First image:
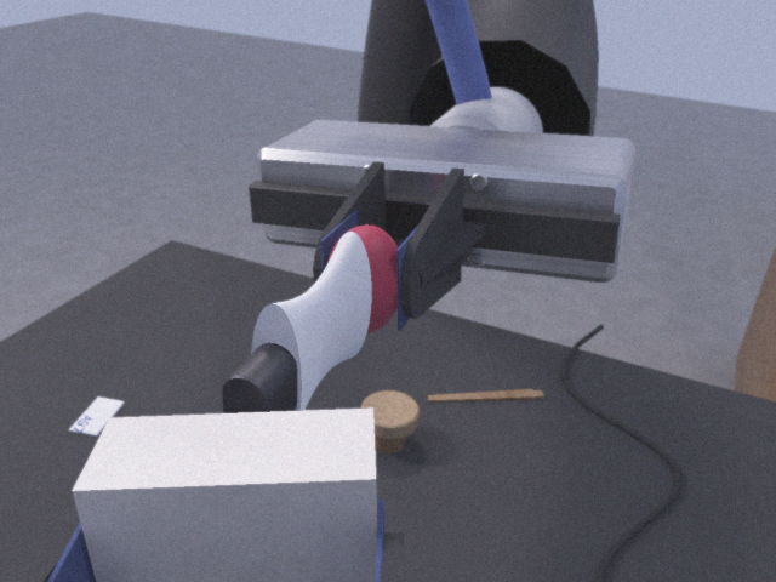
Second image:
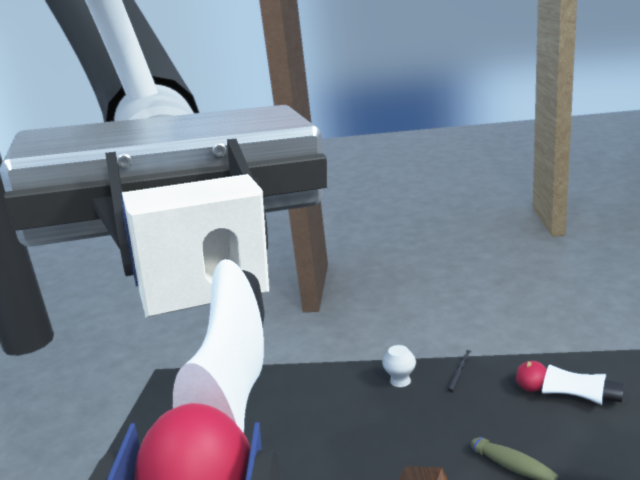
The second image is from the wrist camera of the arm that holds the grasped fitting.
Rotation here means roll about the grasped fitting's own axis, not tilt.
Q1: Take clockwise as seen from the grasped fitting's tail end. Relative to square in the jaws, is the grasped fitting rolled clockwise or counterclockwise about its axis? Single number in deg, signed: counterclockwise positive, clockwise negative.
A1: +4.8
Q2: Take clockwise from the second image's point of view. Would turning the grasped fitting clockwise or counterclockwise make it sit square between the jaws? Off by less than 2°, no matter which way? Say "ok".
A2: clockwise
